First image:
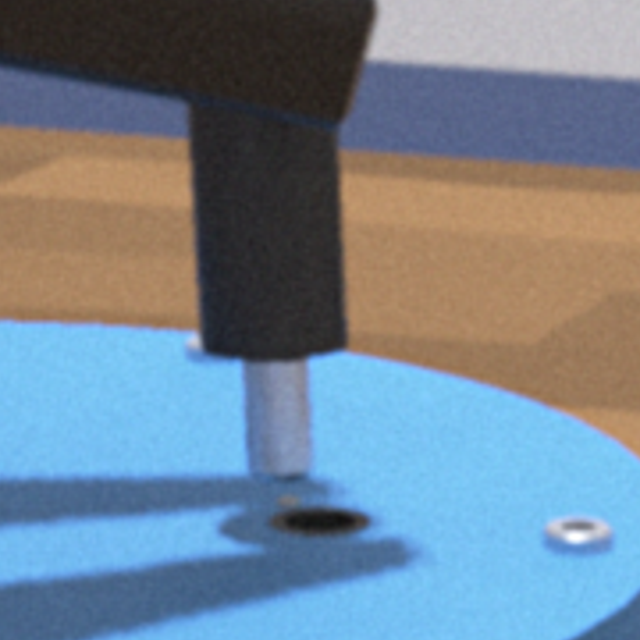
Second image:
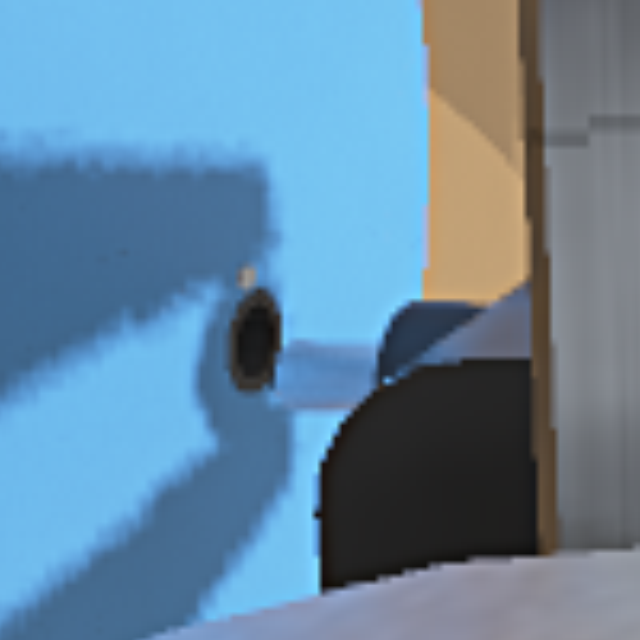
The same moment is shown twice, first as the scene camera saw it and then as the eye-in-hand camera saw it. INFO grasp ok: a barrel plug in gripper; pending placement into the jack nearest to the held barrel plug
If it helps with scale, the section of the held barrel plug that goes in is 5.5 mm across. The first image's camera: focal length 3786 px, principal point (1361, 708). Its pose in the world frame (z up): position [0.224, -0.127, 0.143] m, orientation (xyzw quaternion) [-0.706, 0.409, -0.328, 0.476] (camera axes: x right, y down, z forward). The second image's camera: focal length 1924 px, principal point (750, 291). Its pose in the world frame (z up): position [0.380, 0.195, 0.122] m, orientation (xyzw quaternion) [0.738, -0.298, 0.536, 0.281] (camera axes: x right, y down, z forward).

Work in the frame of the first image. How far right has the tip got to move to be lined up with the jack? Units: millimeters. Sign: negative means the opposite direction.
3.0
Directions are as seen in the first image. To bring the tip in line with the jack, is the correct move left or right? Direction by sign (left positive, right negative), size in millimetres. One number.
-3.0
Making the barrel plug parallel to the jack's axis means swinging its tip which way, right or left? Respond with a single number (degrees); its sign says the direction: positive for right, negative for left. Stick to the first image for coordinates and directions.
-2
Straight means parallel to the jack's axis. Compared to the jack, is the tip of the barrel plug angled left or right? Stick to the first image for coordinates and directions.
Right.
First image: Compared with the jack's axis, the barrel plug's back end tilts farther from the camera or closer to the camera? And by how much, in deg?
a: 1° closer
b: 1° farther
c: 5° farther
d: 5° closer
c
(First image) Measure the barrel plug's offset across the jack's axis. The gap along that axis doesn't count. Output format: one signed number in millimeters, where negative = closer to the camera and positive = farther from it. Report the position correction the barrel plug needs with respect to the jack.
2.1
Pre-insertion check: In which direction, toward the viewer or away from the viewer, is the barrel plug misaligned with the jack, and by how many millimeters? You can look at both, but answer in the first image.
Toward the viewer, 2.1 mm
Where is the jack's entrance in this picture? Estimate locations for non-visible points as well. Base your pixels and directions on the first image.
(320, 521)
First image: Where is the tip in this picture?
(281, 477)
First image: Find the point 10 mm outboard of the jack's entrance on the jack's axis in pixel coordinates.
(317, 408)
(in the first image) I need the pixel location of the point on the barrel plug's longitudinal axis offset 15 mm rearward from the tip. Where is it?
(272, 299)
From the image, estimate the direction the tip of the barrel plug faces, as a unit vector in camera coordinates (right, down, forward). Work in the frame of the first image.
[-0.03, 0.96, 0.27]
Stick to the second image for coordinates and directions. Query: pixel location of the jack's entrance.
(255, 341)
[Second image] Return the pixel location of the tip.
(285, 375)
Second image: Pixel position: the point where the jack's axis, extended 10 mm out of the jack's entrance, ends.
(368, 354)
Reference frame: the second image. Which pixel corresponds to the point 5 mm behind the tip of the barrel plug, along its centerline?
(342, 377)
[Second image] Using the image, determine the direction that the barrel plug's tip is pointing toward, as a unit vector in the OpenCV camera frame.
[-0.95, -0.02, 0.30]
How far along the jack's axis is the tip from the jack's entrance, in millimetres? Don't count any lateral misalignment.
4.6 mm
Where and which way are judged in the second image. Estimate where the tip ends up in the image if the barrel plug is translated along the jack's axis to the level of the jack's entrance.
(232, 369)
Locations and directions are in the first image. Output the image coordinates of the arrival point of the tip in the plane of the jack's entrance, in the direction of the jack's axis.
(282, 529)
